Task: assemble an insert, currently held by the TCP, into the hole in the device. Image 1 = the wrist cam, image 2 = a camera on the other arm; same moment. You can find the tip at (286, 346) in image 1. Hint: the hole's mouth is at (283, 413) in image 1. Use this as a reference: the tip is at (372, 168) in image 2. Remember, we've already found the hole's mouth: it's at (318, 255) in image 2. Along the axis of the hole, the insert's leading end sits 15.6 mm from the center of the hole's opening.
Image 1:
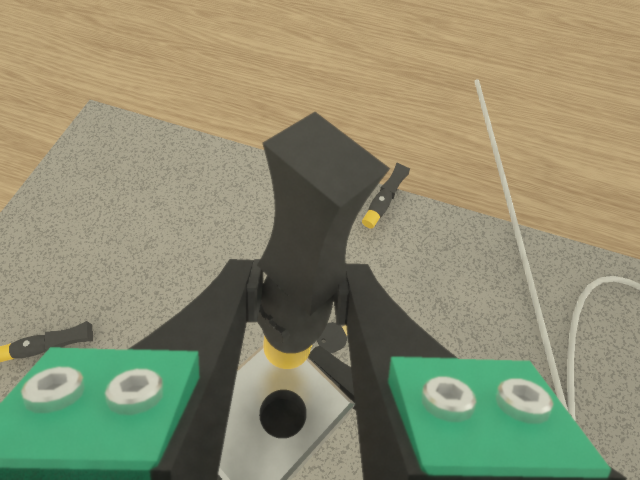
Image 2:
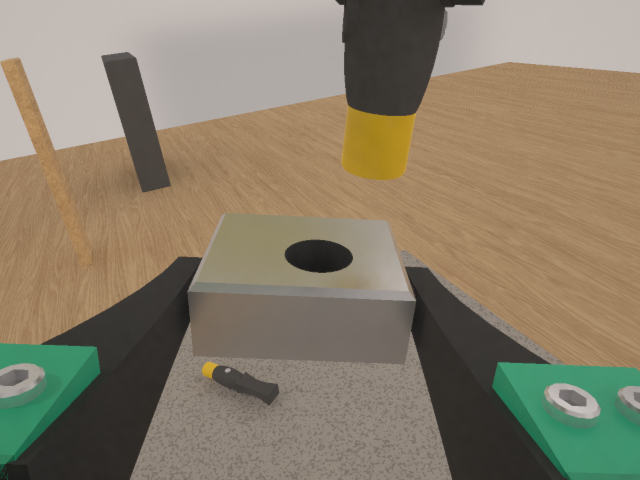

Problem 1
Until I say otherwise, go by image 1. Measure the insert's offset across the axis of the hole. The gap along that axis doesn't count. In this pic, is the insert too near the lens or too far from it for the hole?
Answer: Too far
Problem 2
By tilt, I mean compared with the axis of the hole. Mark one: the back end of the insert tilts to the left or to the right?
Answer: right
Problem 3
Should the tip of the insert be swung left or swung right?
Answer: It should be swung right.
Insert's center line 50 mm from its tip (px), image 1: (306, 251)
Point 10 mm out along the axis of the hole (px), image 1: (284, 404)
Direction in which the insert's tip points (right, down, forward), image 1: [-0.14, 0.56, 0.82]
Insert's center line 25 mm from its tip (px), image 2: (392, 37)
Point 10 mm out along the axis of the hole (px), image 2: (321, 209)
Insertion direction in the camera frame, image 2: [-0.06, 0.89, 0.45]
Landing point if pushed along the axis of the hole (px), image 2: (365, 235)
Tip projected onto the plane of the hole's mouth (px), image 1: (285, 365)
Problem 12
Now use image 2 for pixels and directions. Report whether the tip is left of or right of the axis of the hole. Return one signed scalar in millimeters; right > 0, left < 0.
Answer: 9
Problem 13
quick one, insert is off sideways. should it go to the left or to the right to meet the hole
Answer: to the left
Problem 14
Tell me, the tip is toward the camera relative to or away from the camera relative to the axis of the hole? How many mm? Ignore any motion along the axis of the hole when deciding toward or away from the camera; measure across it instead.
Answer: Away, 11 mm
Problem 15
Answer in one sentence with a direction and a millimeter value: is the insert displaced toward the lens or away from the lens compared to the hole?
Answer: It is displaced 11 mm away from the lens.
